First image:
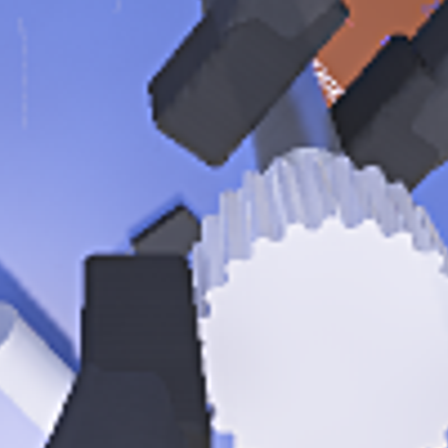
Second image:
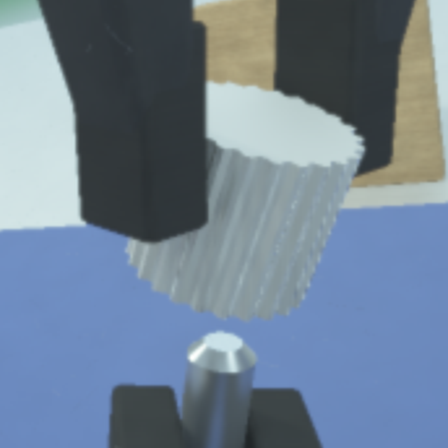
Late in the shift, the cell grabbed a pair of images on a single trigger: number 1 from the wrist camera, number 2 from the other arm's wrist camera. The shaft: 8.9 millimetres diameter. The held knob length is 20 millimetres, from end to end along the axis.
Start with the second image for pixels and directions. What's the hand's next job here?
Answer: Swing the held knob's tail end 10.0° left and 5.1° to the far side, pivoting on its leading end. Move the held knob 2.1 mm right and 2.4 mm to the near side. Then slide it straight on.
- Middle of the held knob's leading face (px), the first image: [315, 273]
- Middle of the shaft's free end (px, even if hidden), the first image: [309, 197]
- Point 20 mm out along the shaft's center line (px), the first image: [337, 303]
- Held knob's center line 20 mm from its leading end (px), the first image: [336, 354]
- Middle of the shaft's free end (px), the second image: [223, 341]
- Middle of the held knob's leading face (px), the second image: [215, 267]
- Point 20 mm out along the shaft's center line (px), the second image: [241, 198]
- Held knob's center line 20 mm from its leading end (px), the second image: [262, 124]
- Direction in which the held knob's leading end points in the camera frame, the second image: [-0.14, 0.81, 0.56]
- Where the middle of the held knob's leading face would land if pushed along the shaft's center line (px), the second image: [207, 331]
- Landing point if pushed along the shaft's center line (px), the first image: [303, 226]

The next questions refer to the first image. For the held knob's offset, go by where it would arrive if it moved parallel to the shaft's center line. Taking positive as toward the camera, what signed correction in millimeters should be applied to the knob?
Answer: +2.9 mm

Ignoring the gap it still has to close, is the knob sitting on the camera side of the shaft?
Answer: No
